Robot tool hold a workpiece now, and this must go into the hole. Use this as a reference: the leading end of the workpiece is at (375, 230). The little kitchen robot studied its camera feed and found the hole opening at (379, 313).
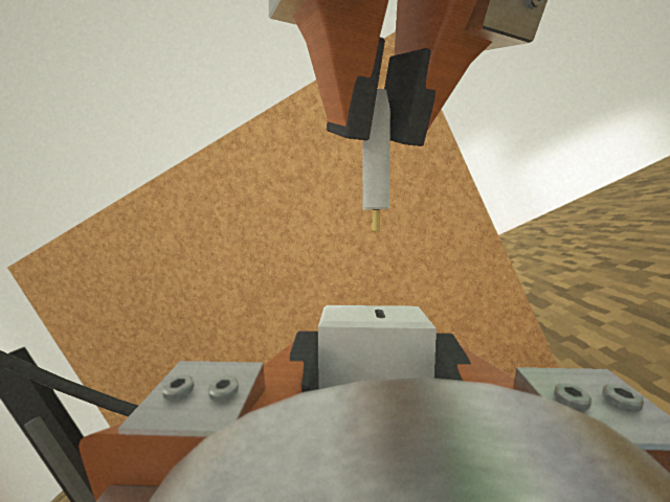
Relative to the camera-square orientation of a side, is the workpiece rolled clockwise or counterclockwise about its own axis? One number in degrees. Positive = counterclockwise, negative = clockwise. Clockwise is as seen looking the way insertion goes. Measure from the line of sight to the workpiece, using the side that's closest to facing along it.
3

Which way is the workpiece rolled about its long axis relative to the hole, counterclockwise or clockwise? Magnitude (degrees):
Clockwise, 2 degrees

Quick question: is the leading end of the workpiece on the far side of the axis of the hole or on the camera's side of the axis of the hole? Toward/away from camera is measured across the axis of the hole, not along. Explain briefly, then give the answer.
Leading end at (375, 230), hole at (379, 313)
Gap along the axis ≈ 24.8 mm
Pushed straight in, it lands at (374, 303)
Its miss has a component of 9.8 px away from the camera
Scale that way ≈ 0.93 px/mm
Offset = 9.8 / 0.93 = 10.5 mm
Final answer: Far side

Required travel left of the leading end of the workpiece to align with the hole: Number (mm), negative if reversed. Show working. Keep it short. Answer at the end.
Leading end at (375, 230), hole at (379, 313)
Gap along the axis ≈ 24.8 mm
Pushed straight in, it lands at (374, 303)
Its miss has a component of 5.6 px left
Scale that way ≈ 3.12 px/mm
Offset = 5.6 / 3.12 = 1.8 mm
Final answer: -1.8

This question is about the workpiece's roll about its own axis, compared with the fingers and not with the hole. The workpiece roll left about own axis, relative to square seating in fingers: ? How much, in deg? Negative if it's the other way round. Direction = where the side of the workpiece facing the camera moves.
25

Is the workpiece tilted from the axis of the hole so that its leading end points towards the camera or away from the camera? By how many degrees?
Away, 1 degree
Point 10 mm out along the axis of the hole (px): (380, 281)
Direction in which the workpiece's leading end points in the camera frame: [0.02, 0.99, 0.14]
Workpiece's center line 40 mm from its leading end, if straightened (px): (377, 103)
